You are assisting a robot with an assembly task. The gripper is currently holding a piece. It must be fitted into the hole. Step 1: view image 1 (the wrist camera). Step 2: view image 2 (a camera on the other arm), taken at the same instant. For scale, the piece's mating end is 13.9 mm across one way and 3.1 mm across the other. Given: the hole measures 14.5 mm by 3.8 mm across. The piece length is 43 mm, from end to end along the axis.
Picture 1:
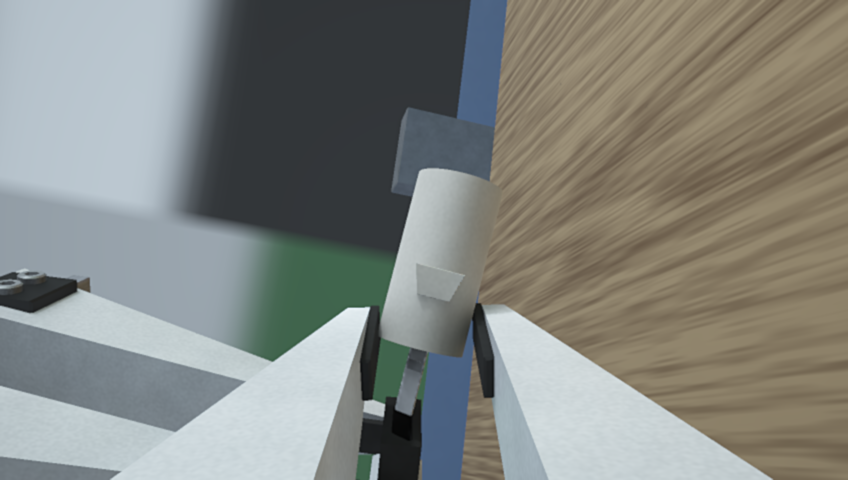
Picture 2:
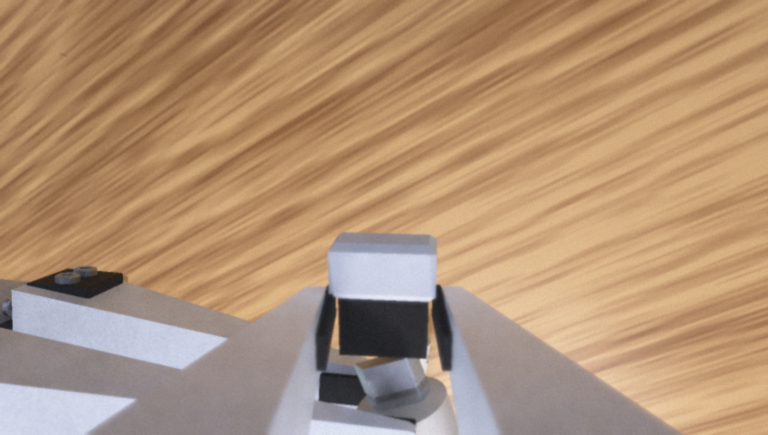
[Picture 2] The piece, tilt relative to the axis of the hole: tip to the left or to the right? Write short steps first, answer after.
Tip at (383, 360)
10 mm back along its center line: (398, 396)
If it were straight, that would be at (383, 402)
The difference has a component of 14.6 px to the right
At about 4.67 px/mm, that's 14.6 / 4.67 = 3.1 mm
Its tail end leans asin(3.1 / 10) = 18° that way, so its tip points to the left
Answer: left

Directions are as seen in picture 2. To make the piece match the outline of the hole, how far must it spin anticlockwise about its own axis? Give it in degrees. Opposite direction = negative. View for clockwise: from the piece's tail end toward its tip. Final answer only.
3

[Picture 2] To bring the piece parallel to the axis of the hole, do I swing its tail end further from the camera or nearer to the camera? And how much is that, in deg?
nearer, 8°

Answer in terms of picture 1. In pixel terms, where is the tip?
(403, 407)

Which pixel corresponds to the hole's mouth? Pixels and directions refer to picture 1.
(402, 419)

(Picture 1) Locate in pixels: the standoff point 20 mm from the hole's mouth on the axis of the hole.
(413, 316)

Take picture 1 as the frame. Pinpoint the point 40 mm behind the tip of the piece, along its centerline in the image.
(457, 196)

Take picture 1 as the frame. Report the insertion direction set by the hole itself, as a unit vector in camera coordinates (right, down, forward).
[-0.10, 0.97, 0.22]

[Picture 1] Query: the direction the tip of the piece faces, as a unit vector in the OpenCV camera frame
[-0.25, 0.96, -0.09]

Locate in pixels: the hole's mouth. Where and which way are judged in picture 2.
(384, 348)

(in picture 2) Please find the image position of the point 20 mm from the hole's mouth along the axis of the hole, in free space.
(384, 432)

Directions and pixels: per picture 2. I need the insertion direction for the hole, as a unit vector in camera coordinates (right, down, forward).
[0.00, -0.97, -0.26]

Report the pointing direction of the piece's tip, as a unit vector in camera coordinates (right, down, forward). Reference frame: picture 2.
[-0.31, -0.88, -0.37]

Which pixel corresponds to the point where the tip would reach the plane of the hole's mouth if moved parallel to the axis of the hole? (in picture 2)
(383, 348)

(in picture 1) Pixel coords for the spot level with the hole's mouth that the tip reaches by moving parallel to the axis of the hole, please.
(402, 420)
